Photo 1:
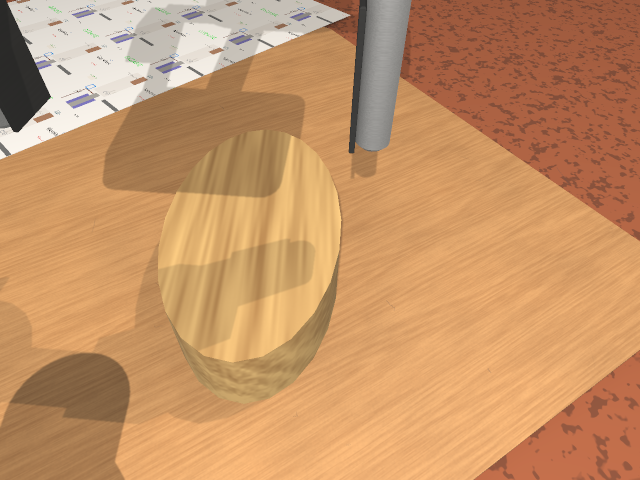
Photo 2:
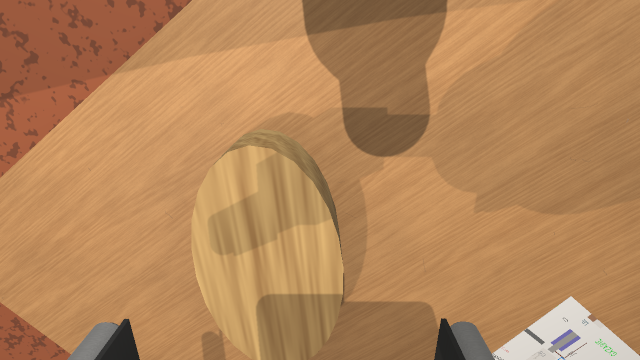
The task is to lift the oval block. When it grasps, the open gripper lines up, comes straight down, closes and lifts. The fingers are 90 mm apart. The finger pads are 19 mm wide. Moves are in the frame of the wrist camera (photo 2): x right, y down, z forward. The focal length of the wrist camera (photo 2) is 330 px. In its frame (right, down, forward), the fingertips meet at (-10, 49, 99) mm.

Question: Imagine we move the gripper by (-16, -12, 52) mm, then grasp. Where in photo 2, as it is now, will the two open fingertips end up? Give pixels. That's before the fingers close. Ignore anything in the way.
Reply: (165, 260) and (361, 260)

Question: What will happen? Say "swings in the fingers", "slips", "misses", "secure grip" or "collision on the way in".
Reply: secure grip

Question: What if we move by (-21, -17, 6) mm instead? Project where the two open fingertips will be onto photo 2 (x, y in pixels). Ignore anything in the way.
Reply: (80, 280) and (364, 279)

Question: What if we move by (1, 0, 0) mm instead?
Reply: (140, 342) and (441, 341)
